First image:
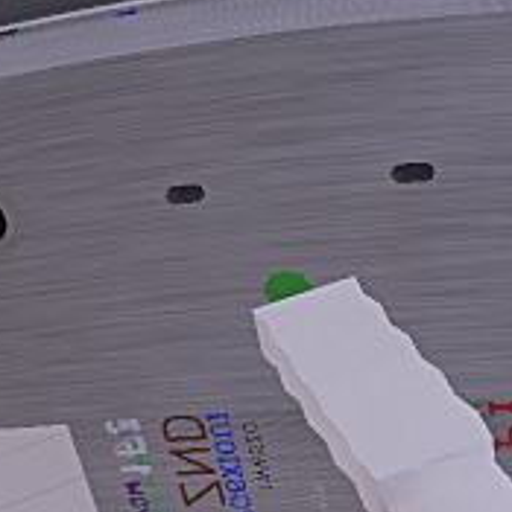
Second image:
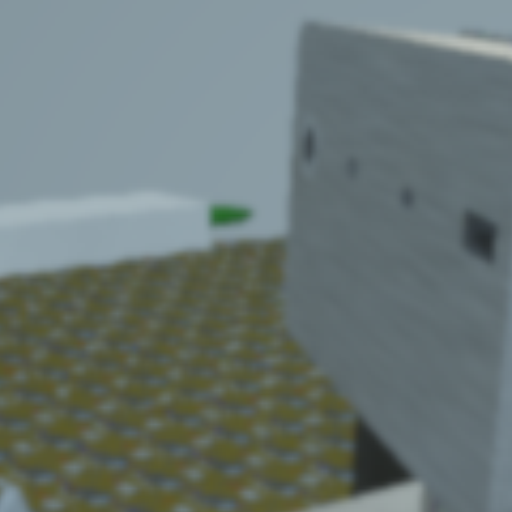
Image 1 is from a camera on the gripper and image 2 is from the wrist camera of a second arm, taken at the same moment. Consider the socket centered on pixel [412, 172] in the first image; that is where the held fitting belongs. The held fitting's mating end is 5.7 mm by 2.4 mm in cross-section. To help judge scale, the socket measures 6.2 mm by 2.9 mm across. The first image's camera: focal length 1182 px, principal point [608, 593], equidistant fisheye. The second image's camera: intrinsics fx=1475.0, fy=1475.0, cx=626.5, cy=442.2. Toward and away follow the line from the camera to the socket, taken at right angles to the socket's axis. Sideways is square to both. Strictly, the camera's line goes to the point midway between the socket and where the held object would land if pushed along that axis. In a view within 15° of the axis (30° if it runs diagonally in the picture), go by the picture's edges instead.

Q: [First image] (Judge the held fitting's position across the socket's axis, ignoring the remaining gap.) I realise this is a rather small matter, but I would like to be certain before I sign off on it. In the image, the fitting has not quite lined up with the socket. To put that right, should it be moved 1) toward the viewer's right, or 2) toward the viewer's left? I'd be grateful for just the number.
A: 1
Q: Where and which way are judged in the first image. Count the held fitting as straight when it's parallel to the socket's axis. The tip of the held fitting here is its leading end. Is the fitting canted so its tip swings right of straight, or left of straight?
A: Left
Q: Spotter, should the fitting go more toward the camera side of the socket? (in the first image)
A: Yes
